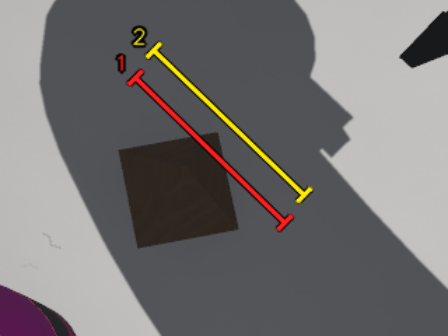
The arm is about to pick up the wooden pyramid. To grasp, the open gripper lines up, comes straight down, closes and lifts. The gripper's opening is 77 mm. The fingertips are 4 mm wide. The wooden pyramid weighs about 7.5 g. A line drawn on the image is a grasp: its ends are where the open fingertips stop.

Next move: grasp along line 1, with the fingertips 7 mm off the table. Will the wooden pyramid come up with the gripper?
No
